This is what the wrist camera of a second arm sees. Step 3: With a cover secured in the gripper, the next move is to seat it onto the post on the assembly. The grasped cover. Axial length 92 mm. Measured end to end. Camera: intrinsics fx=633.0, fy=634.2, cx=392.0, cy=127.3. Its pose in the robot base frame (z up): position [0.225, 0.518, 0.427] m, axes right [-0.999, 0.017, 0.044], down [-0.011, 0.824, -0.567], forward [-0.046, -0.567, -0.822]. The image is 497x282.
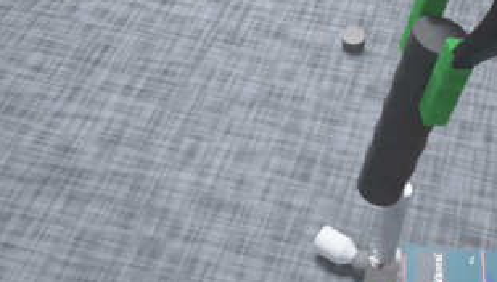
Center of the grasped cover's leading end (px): (379, 187)
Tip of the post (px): (399, 188)
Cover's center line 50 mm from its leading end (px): (409, 114)
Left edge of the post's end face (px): (387, 186)
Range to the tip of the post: 29.4 cm
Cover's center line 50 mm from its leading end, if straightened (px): (392, 114)
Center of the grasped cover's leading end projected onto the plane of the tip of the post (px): (379, 189)
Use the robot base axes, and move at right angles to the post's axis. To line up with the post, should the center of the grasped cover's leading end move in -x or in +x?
-x
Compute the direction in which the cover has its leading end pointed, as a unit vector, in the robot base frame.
[0.21, 0.12, -0.97]
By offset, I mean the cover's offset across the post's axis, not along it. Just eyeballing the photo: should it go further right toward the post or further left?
It should go further right.
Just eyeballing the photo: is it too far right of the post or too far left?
It's too far left.
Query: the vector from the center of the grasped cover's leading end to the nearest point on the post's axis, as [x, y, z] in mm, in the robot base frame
[-9.1, -0.8, -0.8]
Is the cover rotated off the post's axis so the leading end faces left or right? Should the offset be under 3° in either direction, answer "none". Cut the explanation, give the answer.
Left
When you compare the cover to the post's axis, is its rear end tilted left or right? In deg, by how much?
Right, 8°
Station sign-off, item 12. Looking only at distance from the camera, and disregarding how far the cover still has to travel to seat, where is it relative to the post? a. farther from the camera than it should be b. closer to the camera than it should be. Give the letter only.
b
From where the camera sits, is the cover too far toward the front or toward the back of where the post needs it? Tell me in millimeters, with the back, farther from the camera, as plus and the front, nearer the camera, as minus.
-2.4 mm
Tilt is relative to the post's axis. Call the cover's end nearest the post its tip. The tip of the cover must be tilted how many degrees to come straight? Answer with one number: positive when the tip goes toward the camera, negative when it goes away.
-2°
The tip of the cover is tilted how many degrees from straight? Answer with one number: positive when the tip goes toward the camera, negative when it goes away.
+2°
